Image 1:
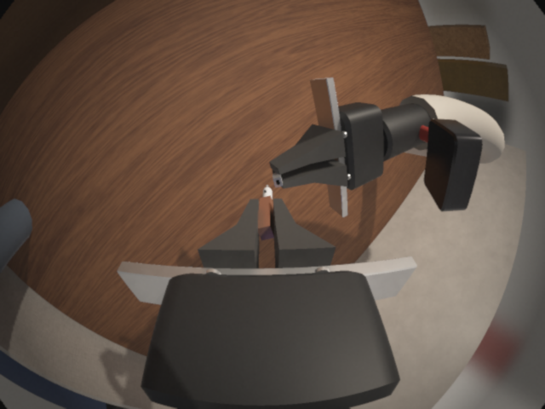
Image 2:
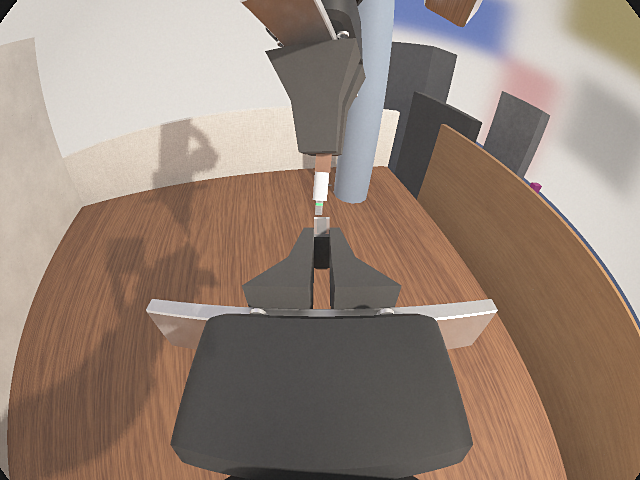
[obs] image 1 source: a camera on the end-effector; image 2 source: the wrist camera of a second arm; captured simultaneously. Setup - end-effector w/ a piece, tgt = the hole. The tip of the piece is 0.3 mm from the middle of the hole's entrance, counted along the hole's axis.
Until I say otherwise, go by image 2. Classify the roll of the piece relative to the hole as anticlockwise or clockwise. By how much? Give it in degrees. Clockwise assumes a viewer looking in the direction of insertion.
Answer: Unclear from this view: somewhere between 7 degrees clockwise and 36 degrees anticlockwise. I'd look again from closer, or from another side.

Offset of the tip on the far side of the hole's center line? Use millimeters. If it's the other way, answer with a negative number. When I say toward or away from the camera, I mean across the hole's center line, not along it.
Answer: +7.2
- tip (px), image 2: (318, 214)
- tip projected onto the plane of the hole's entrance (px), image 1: (267, 187)
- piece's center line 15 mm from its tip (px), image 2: (321, 183)
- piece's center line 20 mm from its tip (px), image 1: (267, 201)
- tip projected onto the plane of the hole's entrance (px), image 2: (318, 215)
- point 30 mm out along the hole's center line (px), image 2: (321, 150)
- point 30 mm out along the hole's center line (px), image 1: (281, 209)
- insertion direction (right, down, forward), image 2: [0.00, 0.96, 0.28]

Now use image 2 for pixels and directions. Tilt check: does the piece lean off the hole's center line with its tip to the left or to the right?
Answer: left

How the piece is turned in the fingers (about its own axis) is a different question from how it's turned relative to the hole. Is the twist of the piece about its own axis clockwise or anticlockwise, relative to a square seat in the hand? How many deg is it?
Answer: Unclear from this view: somewhere between 4 degrees clockwise and 39 degrees anticlockwise. A closer look or another angle would help.
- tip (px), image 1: (267, 187)
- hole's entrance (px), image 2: (321, 217)

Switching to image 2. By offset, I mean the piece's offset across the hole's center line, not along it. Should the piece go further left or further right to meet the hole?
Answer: right

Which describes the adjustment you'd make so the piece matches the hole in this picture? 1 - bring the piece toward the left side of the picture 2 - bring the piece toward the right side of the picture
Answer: 2
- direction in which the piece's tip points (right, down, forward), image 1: [-0.01, -0.51, 0.86]
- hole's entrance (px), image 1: (277, 182)

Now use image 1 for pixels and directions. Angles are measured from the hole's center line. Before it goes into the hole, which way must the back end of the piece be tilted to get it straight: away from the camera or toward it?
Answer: The back end must be tilted 5° away from the camera.

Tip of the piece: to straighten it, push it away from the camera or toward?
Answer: Toward

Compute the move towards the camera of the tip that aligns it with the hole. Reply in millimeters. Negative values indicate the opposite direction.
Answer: +2.9

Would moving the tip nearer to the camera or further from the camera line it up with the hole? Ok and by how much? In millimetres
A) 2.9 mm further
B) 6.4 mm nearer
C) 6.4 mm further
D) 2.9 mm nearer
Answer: D
